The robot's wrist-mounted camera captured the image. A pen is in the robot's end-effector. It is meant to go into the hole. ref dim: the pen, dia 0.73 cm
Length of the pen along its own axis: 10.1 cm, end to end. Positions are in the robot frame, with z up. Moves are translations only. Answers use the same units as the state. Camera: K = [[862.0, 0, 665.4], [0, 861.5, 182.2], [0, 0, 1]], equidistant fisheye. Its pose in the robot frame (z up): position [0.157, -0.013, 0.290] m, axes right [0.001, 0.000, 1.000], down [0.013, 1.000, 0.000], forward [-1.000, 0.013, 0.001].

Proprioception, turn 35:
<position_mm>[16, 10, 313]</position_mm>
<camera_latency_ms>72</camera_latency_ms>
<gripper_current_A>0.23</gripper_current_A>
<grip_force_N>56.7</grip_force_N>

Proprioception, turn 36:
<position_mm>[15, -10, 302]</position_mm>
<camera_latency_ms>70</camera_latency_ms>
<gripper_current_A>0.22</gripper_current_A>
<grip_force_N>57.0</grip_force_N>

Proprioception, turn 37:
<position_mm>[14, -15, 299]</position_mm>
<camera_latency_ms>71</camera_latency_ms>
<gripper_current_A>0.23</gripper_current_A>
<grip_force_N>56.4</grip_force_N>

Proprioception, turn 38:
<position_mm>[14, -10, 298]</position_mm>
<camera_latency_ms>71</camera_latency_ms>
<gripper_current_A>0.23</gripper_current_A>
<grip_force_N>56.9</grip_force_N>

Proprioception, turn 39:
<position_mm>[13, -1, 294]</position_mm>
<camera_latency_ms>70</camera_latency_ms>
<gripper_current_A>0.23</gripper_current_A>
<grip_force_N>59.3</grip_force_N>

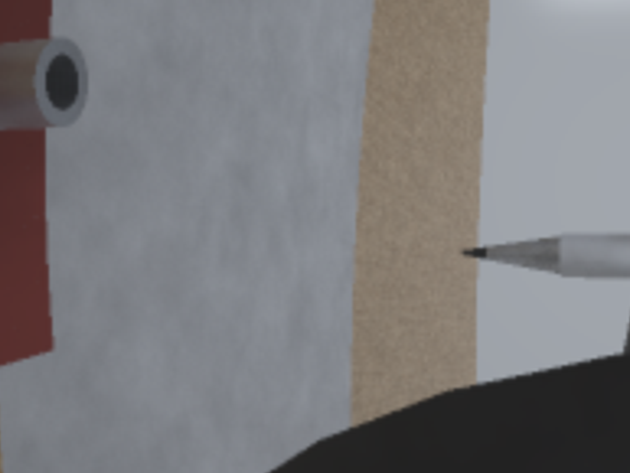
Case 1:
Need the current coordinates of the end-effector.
[13, -1, 294]
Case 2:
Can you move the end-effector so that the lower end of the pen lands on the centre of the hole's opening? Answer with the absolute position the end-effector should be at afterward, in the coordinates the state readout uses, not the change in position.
[16, -31, 214]
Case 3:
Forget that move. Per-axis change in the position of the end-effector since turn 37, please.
[-1, 14, -5]
